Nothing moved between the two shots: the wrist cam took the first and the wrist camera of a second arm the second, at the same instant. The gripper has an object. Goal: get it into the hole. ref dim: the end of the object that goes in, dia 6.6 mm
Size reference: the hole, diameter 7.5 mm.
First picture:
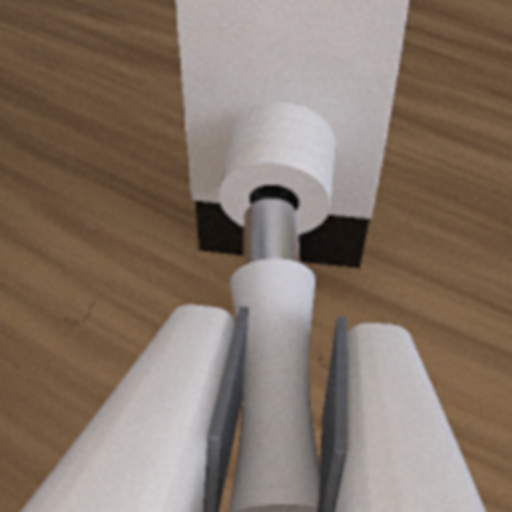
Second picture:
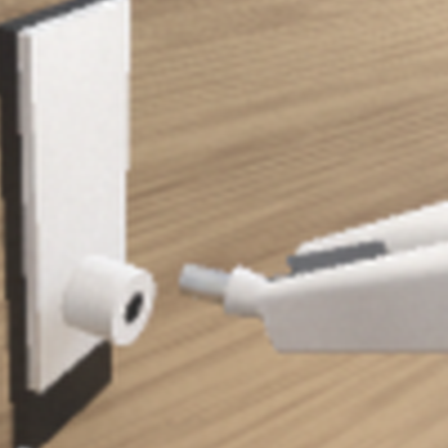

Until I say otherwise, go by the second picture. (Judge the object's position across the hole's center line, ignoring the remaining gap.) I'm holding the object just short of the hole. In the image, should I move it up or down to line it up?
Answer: down

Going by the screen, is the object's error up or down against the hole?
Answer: The error is up on the screen.

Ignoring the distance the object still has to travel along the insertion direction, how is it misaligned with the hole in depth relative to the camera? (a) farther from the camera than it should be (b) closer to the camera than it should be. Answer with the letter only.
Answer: b

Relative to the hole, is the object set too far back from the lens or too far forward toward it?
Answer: Too far forward toward the lens, 6 mm.

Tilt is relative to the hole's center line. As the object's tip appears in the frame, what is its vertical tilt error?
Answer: Tip tilted down

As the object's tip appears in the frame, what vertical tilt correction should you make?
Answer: Tip tilted up

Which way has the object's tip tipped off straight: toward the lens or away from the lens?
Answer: Toward the lens, by 8°.
